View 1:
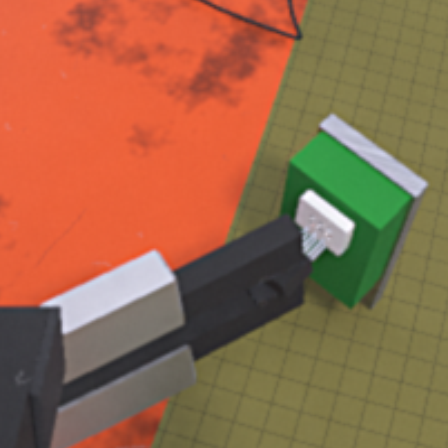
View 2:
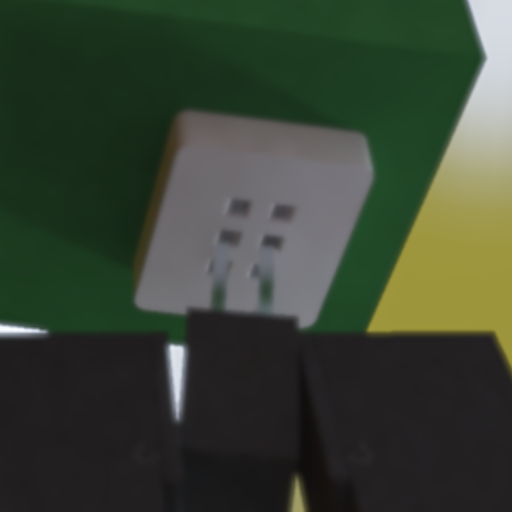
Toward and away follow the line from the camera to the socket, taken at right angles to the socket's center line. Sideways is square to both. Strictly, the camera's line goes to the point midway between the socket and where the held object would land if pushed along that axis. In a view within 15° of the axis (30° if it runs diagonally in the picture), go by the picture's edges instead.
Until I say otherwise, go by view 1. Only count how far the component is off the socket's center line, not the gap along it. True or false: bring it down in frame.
False
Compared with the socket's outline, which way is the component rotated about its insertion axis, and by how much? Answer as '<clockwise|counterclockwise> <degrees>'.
counterclockwise 10
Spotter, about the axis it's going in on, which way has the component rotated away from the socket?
Counterclockwise
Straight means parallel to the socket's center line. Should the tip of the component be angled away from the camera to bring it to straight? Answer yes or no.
yes
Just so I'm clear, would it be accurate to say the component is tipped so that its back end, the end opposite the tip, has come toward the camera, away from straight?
No
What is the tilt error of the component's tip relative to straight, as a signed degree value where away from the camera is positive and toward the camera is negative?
-7°
